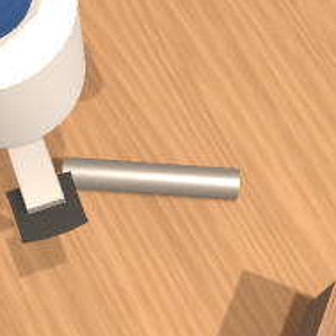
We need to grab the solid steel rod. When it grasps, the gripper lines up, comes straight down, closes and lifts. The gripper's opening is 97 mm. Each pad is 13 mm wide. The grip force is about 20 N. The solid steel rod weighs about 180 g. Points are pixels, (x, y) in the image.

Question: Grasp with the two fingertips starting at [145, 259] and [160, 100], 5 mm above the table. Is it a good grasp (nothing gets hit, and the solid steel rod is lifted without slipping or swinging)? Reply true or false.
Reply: true
